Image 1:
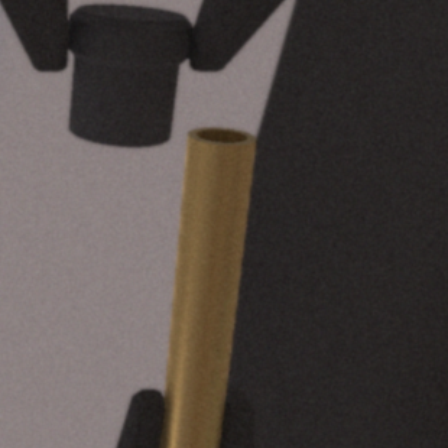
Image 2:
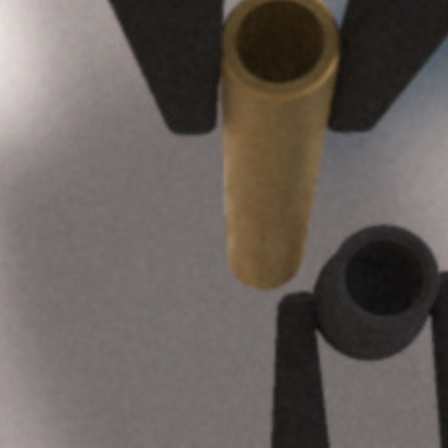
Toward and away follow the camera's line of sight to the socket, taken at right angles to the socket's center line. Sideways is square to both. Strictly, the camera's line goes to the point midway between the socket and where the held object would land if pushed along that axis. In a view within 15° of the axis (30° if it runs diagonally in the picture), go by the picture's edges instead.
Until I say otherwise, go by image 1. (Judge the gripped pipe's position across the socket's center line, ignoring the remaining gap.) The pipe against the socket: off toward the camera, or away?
away
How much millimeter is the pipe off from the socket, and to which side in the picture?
20.8 mm to the right
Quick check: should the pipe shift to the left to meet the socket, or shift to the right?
It should shift to the left.
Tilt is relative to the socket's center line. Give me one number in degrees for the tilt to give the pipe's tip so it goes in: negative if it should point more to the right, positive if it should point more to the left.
-2°
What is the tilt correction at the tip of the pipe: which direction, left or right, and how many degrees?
Right, 2°
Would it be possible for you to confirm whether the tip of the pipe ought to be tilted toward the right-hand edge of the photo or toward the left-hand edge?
It ought to be tilted toward the right-hand edge.
